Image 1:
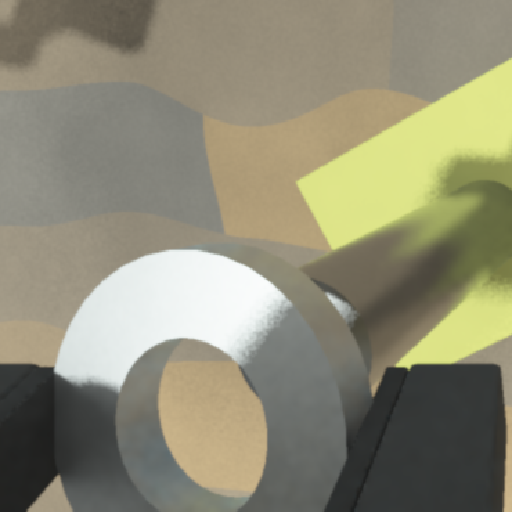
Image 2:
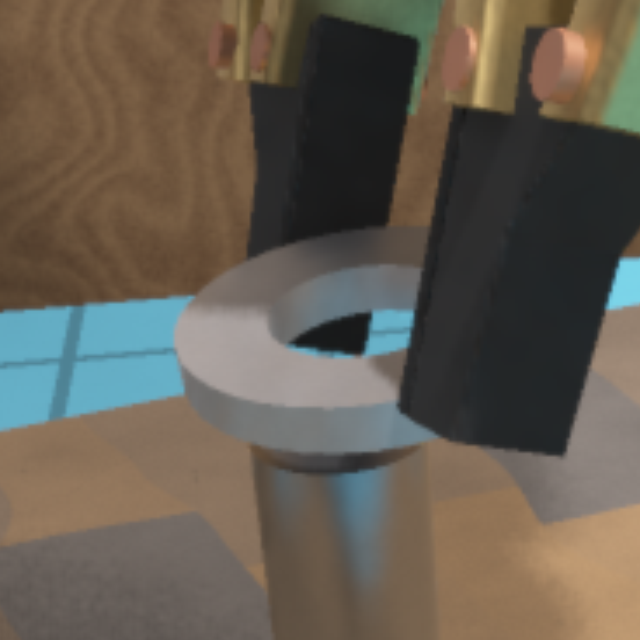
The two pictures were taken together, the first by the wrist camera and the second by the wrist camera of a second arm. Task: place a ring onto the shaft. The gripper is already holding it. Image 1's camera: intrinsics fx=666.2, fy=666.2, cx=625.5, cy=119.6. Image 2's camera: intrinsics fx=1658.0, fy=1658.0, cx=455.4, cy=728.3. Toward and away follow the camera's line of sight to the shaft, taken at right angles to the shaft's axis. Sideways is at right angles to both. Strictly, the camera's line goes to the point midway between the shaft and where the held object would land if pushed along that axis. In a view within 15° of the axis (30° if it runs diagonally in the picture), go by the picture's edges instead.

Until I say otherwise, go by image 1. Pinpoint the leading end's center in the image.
[228, 410]
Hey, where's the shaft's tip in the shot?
[301, 349]
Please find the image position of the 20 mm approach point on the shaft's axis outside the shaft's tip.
[152, 452]
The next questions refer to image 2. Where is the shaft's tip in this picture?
[338, 435]
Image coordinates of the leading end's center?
[371, 355]
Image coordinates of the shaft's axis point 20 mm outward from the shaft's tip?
[319, 226]
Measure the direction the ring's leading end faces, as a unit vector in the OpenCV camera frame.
[0.10, 0.75, 0.65]
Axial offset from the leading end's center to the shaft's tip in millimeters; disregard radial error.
8.3 mm
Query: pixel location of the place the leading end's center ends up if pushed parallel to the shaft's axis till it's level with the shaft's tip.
[377, 439]
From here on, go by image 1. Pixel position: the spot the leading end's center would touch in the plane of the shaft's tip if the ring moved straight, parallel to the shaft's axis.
[281, 372]
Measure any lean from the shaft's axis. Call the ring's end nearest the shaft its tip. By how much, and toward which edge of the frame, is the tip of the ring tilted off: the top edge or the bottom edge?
7° toward the bottom edge
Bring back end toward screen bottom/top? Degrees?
Toward screen bottom, 7°
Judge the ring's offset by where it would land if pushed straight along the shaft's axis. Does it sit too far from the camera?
Yes.
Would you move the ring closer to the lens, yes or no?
Yes
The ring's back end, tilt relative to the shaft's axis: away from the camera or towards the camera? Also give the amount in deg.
away, 1 deg
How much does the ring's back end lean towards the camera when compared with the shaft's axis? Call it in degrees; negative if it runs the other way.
-1
